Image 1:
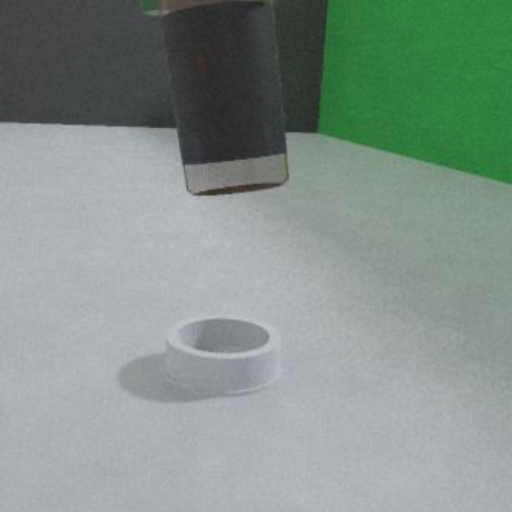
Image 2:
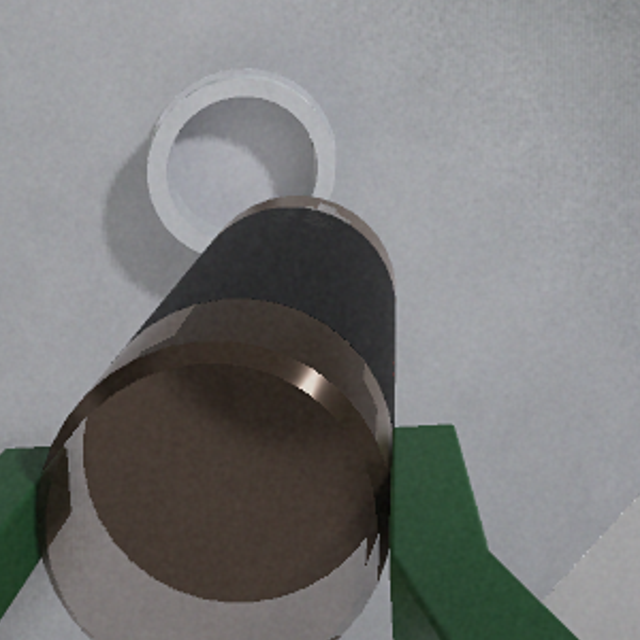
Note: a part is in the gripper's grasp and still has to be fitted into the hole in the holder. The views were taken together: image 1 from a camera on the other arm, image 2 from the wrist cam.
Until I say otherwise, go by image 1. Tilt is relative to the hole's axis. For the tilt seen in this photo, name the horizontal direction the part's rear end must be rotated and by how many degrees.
Right, 9°
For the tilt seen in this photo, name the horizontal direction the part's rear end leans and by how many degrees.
Left, 9°
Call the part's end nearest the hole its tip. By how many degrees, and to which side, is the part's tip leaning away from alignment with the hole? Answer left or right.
9 degrees, right
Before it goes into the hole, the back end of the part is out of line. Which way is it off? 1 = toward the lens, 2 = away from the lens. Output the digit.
2
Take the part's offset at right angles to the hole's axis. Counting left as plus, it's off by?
-4.9 mm
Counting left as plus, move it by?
4.9 mm
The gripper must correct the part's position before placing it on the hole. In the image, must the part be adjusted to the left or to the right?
To the left
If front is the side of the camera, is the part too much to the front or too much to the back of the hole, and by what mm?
Too much to the front, 18.6 mm.
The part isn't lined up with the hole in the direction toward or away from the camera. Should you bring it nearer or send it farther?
Farther
